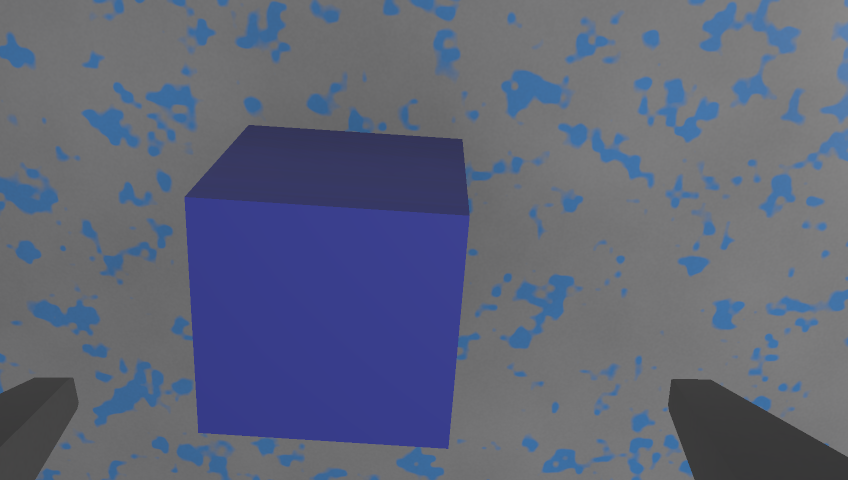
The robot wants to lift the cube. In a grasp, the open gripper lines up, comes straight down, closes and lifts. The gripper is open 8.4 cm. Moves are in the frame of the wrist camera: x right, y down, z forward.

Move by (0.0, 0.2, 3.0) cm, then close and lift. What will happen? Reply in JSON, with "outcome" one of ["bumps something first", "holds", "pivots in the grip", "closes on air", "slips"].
{"outcome": "closes on air"}

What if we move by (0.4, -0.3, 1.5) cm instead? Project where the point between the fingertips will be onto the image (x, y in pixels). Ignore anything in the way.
(399, 353)

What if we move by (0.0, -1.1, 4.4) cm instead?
(385, 295)

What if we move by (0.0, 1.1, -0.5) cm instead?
(367, 479)

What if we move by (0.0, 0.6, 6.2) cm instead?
(389, 363)

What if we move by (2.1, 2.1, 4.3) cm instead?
(493, 457)

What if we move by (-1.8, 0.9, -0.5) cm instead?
(237, 469)
